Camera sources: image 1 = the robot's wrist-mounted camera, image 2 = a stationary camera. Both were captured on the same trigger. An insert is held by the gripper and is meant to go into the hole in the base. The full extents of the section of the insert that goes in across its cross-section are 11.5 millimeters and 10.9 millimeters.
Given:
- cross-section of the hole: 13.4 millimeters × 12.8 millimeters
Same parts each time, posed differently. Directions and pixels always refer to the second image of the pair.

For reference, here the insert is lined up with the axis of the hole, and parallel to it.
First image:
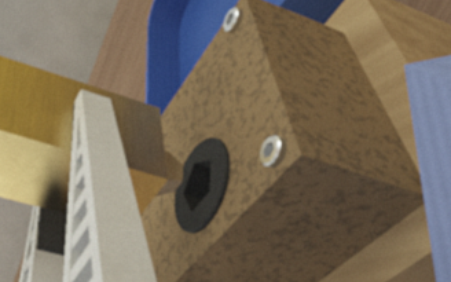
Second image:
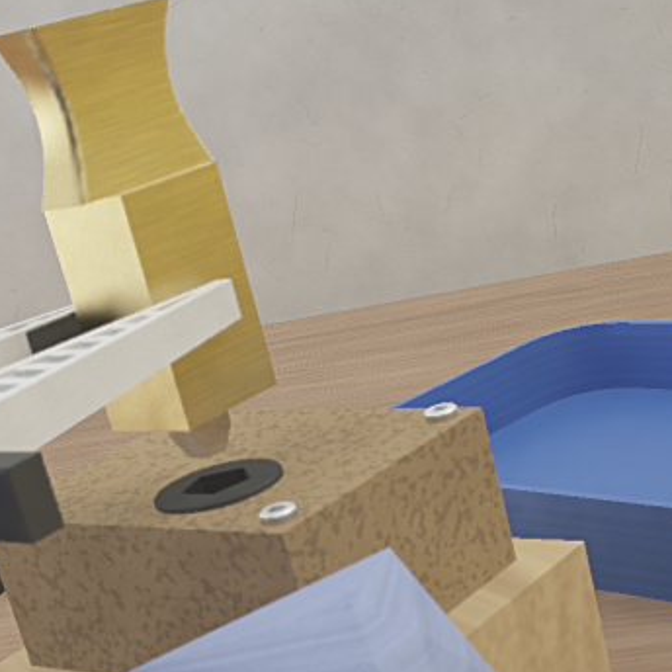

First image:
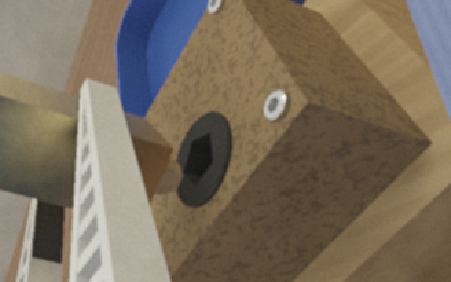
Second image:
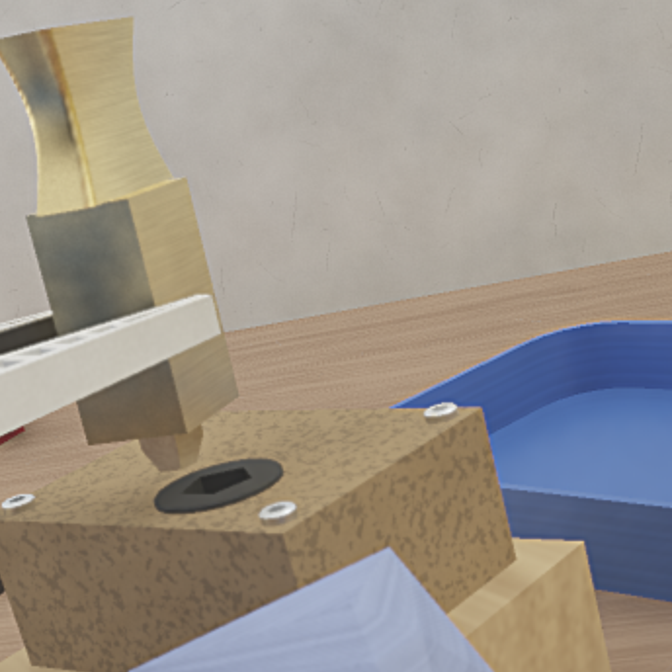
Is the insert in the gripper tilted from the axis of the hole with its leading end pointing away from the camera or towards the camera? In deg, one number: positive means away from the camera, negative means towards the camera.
-2
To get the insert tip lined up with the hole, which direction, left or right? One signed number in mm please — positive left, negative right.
-6.1
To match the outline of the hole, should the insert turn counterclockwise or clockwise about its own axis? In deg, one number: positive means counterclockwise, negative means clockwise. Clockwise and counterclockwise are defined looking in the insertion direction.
-20
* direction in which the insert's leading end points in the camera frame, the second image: [0.19, 0.93, 0.30]
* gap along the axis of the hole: 4.5 mm

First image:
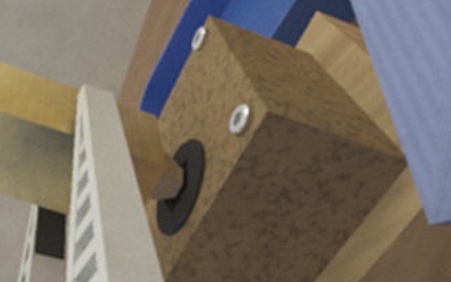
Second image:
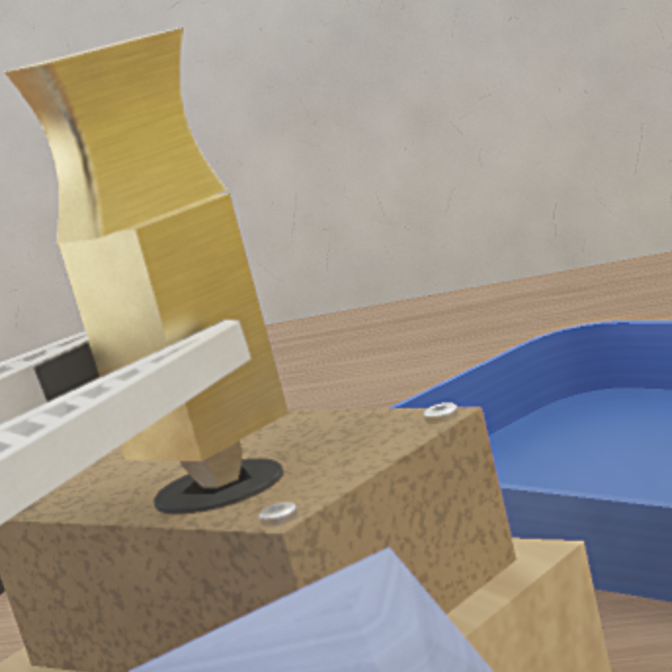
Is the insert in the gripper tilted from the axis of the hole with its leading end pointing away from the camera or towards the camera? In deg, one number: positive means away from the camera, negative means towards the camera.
0
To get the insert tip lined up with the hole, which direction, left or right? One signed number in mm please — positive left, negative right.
0.6
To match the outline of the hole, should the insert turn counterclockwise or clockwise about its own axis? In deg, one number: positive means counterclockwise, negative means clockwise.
0
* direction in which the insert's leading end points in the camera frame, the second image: [0.21, 0.92, 0.34]
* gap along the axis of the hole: 0.2 mm

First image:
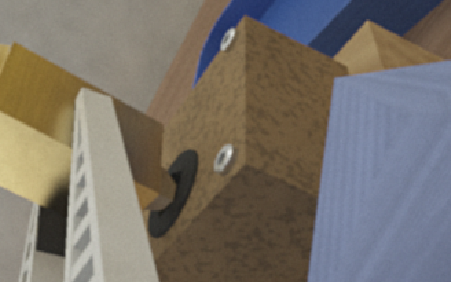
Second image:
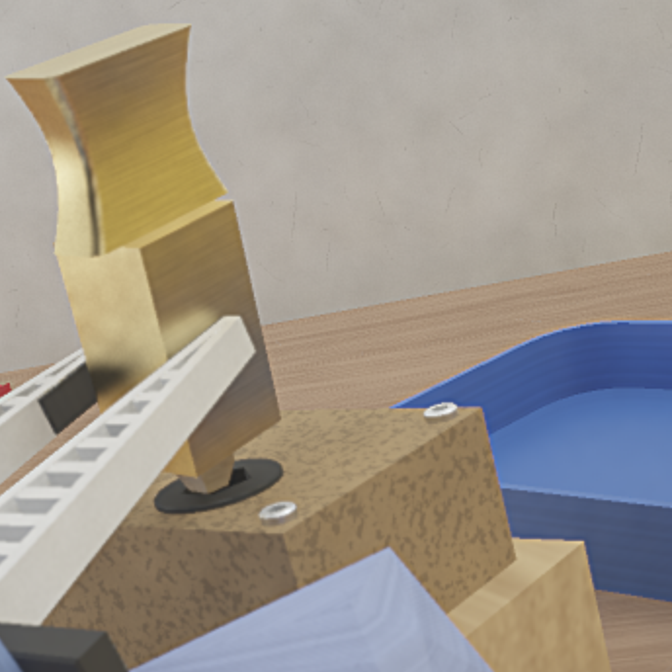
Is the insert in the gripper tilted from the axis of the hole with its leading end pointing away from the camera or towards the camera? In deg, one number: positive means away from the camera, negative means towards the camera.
8
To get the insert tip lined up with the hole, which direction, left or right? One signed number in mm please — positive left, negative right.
-1.5
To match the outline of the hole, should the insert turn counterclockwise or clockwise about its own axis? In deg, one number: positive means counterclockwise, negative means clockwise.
-1
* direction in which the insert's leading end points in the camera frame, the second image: [0.15, 0.87, 0.46]
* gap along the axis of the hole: 1.0 mm
